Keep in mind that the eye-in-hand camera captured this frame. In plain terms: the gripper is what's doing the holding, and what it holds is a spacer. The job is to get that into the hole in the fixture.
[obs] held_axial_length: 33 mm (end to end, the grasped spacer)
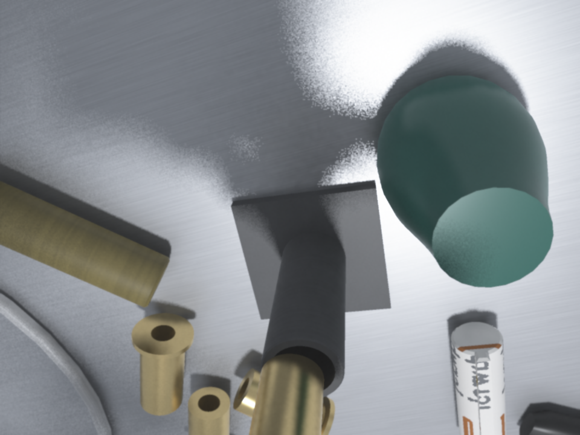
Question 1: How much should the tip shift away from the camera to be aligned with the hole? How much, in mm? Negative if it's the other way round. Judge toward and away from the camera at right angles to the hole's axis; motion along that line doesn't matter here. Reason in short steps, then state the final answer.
Tip at [292, 377], hole at [302, 371]
Gap along the axis ≈ 0.2 mm
Pushed straight in, it lands at [292, 377]
Its miss has a component of 7.5 px further from the camera
Scale that way ≈ 2.95 px/mm
Offset = 7.5 / 2.95 = 2.5 mm
Answer: -2.5

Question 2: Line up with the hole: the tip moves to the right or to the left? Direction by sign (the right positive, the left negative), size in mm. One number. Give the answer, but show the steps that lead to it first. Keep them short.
Tip at [292, 377], hole at [302, 371]
Gap along the axis ≈ 0.2 mm
Pushed straight in, it lands at [292, 377]
Its miss has a component of 9.2 px to the left
Scale that way ≈ 4.02 px/mm
Offset = 9.2 / 4.02 = 2.3 mm
Answer: 2.3

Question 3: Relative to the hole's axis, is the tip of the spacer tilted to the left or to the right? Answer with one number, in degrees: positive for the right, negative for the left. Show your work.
Tip at [292, 377]
10 mm back along its center line: [288, 409]
If it were straight, that would be at [288, 409]
The difference has a component of 0.0 px to the left
At about 4.28 px/mm, that's 0.0 / 4.28 = 0.0 mm
Its back end leans asin(0.0 / 10) = 0° that way
Answer: 0

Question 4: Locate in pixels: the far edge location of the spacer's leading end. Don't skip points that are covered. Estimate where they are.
[289, 400]

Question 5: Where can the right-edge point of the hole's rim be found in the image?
[335, 375]

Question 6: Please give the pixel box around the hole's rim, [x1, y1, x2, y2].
[269, 345, 335, 394]

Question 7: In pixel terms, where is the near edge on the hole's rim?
[305, 346]

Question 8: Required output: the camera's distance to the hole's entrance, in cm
13.9 cm

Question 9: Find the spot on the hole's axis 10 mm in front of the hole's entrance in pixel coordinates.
[299, 402]

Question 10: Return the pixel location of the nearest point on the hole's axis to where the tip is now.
[302, 371]
